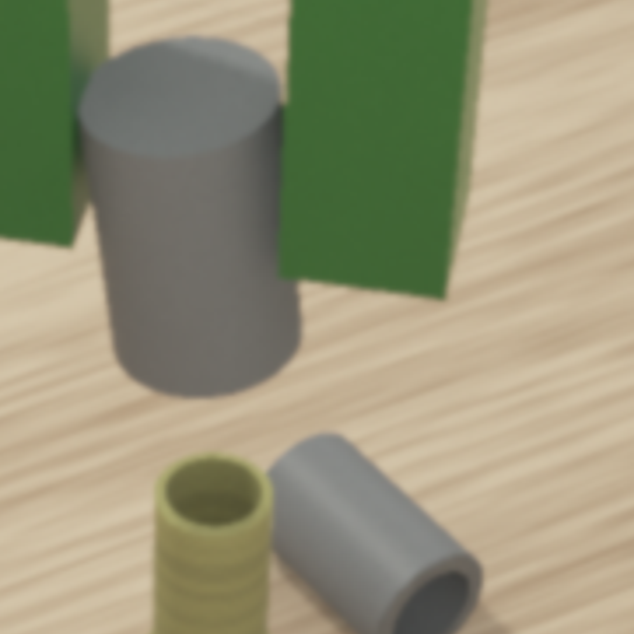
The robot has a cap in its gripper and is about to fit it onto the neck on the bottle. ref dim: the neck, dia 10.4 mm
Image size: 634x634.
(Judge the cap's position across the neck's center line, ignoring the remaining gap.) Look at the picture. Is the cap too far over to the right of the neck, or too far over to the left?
left

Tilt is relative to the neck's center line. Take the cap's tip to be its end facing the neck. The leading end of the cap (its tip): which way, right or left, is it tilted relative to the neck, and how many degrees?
Right, 6°

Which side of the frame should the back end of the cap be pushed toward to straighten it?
Right

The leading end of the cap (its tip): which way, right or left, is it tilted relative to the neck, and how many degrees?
Right, 6°
